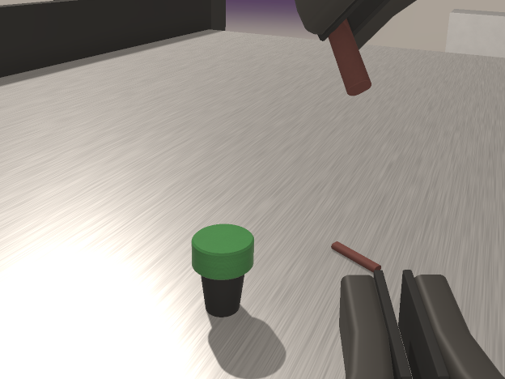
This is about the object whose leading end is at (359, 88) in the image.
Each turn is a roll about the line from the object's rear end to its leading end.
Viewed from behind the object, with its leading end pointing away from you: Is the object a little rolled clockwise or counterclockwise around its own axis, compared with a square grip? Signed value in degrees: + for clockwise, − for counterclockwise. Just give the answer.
-20

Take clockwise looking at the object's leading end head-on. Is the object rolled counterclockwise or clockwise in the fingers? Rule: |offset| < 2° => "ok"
Clockwise
